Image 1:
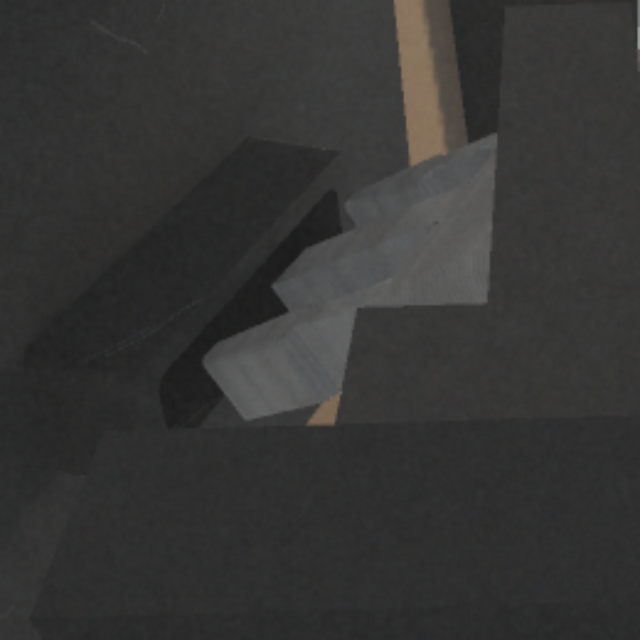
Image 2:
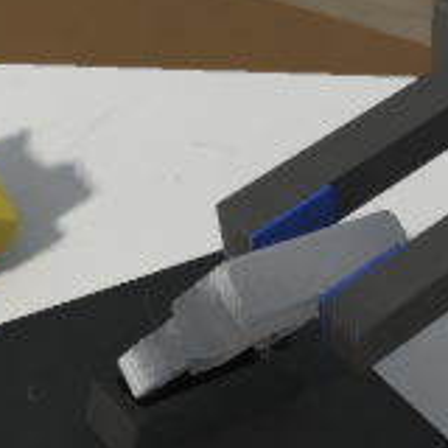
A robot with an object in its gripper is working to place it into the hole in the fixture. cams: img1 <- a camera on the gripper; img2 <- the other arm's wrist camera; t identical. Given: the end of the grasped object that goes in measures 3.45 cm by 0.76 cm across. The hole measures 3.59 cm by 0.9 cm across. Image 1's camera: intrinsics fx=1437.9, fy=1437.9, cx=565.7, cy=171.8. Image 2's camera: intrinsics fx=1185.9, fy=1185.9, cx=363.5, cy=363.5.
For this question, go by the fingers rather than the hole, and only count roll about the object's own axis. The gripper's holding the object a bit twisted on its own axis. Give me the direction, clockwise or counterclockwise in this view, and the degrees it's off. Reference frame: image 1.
Counterclockwise, 2°
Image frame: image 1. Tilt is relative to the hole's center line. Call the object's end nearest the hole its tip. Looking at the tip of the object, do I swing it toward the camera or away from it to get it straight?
Toward
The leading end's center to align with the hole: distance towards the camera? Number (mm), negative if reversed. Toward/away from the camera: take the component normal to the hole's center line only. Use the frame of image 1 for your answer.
2.5
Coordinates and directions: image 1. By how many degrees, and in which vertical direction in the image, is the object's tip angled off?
21° down
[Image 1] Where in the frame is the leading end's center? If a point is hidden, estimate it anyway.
(307, 297)
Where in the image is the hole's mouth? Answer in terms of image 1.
(261, 308)
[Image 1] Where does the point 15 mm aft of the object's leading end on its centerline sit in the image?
(411, 258)
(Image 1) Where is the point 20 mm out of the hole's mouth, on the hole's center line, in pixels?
(443, 342)
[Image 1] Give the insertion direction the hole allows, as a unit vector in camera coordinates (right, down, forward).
[-0.95, -0.14, 0.29]
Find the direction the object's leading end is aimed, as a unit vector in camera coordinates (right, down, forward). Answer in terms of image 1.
[-0.78, 0.30, 0.56]
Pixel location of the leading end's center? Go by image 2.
(196, 352)
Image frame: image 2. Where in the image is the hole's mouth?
(208, 360)
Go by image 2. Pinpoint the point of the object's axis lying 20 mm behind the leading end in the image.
(252, 313)
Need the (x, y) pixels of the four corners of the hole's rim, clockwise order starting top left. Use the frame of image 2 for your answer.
(111, 378), (267, 317), (296, 344), (140, 410)
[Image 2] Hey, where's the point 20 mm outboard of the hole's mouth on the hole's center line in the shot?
(224, 277)
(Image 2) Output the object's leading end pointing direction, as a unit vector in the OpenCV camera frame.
[-0.57, 0.32, 0.75]
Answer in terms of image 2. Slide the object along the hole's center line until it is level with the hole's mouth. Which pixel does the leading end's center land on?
(194, 366)
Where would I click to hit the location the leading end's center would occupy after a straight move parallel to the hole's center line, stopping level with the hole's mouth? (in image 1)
(276, 291)
